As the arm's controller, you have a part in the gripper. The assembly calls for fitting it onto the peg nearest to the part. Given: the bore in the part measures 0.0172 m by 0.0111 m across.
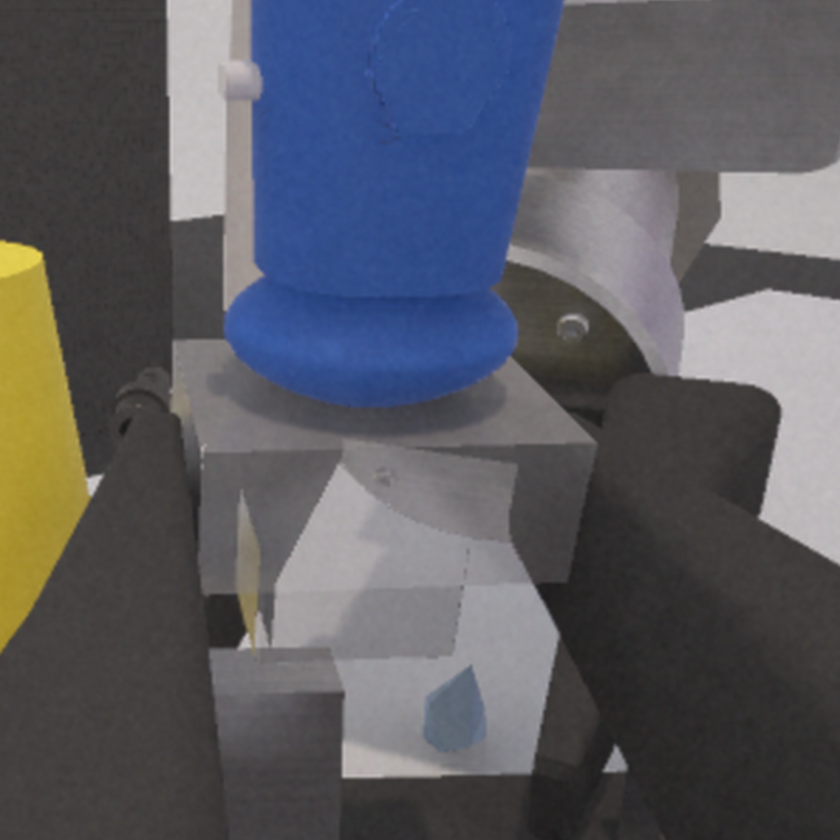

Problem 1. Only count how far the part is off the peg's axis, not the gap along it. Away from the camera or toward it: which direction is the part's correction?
Away from the camera.
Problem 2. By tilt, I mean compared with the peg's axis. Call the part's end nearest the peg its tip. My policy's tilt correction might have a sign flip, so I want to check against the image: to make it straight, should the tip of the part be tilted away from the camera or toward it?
The tip should be tilted toward the camera.
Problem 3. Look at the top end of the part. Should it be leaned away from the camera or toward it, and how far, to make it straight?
Away from the camera, 7 degrees
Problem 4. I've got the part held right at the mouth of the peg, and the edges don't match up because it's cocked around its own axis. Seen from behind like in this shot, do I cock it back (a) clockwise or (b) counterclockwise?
a
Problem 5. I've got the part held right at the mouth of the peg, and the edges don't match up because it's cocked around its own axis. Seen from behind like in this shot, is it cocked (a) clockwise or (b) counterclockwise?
b
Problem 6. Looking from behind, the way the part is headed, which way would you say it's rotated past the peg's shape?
Counterclockwise.
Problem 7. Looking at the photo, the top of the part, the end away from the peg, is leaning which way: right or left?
right
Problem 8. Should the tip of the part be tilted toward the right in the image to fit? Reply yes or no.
yes
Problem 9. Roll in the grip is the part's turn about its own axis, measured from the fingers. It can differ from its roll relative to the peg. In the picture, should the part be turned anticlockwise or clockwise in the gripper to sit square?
clockwise
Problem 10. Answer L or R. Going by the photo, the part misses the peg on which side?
R
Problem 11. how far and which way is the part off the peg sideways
8 mm right
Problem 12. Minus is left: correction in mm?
-8 mm
